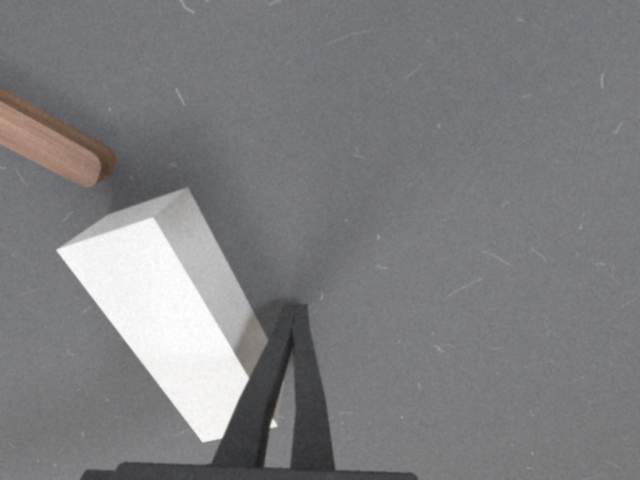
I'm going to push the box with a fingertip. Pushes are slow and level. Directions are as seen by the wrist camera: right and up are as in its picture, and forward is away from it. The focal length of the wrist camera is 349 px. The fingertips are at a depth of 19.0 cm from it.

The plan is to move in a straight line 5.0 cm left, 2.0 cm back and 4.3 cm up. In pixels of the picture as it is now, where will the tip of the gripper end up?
[188, 235]

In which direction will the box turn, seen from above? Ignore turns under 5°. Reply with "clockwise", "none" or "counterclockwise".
counterclockwise
